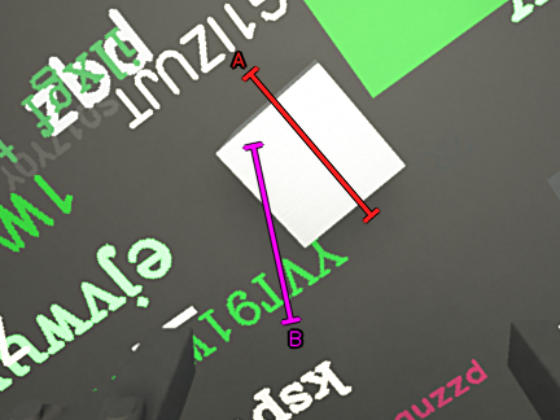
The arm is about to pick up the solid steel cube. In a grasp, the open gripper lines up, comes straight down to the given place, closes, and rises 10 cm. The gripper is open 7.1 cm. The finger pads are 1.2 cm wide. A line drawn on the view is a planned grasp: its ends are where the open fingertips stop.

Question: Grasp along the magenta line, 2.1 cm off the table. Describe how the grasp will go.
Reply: A finger hits the solid steel cube on the way in.
